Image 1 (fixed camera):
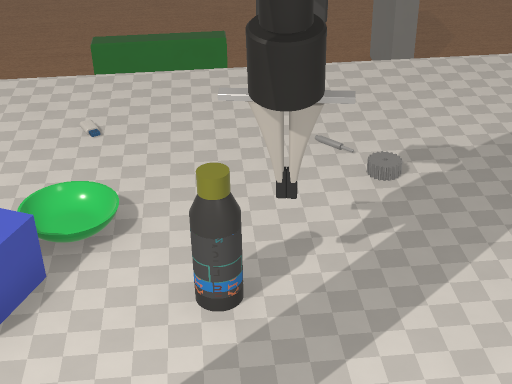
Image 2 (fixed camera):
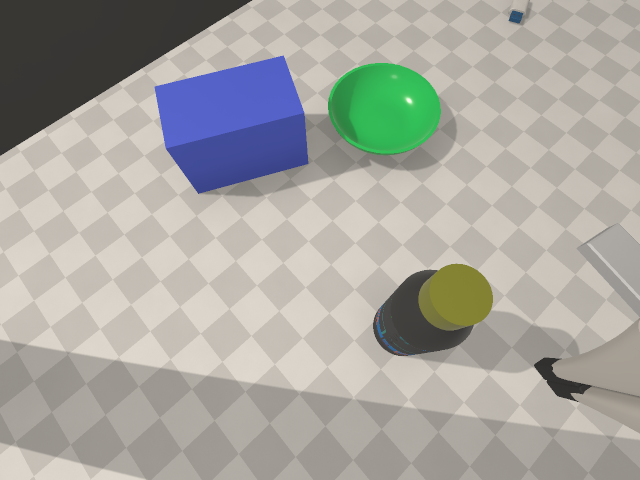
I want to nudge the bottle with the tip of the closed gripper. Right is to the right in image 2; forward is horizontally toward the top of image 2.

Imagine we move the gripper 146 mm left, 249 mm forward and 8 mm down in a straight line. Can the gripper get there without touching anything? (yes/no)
yes
